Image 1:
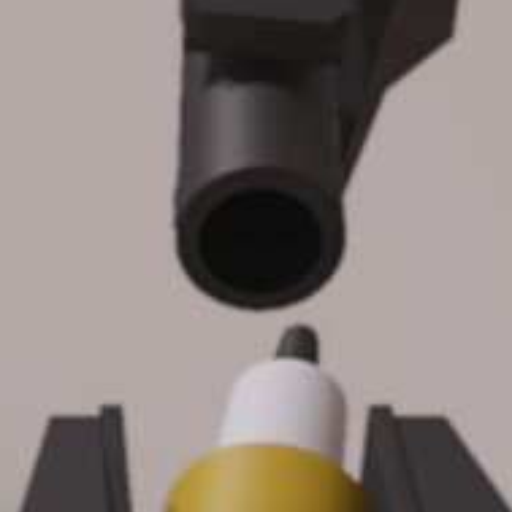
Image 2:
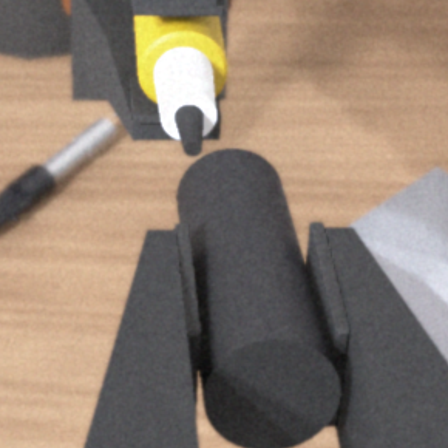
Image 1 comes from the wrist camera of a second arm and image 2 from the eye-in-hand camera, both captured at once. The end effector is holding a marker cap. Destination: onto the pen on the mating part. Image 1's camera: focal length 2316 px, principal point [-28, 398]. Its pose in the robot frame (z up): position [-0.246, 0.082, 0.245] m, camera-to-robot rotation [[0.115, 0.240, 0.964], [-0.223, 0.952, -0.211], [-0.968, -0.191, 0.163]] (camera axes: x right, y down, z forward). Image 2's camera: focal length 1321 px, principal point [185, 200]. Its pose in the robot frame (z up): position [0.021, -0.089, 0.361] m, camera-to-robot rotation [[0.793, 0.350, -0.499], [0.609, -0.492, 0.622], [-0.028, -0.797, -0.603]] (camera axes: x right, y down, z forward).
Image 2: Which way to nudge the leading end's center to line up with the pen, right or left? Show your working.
Leading end at [229, 195], pen at [192, 149]
Gap along the axis ≈ 19.1 mm
Pushed straight on, it lands at [217, 121]
Its miss has a component of 28.5 px right
Scale that way ≈ 6.88 px/mm
Offset = 28.5 / 6.88 = 4.1 mm
=> Left

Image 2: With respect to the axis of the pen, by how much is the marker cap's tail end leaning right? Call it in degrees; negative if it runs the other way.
1

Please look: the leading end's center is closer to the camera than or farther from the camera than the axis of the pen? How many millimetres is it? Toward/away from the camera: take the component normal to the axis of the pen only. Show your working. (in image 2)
Image 2: leading end at [229, 195], pen at [192, 149]
Image 1: leading end at [260, 242], pen at [300, 339]
Let g be the gap along the axis, d the offset away from image 2's camera, and s the offset to the right in image 2
s ≈ 4.1 mm
In image 2 it looks 6.7 mm out along the axis: 0.54 g + 0.84 d - 0.02 s = 6.7
In image 1 it looks -4.5 mm across the axis (right is positive): 0.99 d - 0.11 s = -4.5
Solving: g = 18.9 mm, d = -4.1 mm
=> Closer, 4.1 mm

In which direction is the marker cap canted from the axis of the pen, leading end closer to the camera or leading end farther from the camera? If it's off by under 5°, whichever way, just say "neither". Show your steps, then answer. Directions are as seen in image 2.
If it were straight, the marker cap would be seen about 35° from end-on
It's seen about 28° from end-on
Its tail end leans 35 - 28 = 7° closer to the camera, so its leading end points farther from the camera
=> Farther
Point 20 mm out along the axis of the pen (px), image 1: [321, 206]
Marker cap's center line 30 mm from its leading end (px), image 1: [256, 76]
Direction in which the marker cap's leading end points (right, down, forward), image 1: [-0.09, 0.57, -0.81]
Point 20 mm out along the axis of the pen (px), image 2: [202, 228]
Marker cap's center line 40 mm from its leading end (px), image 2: [266, 371]
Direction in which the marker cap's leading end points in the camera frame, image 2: [-0.07, -0.47, 0.88]
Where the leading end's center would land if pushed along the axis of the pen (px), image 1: [234, 369]

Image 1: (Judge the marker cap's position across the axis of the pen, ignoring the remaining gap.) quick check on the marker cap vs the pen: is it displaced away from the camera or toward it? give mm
away from the camera, 3.8 mm

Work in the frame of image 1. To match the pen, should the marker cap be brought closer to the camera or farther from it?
Closer
